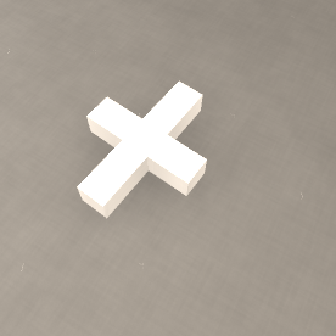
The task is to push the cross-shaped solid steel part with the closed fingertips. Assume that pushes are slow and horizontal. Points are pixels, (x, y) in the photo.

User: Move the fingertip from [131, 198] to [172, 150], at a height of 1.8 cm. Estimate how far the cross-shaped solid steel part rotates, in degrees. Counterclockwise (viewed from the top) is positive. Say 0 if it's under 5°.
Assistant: 19
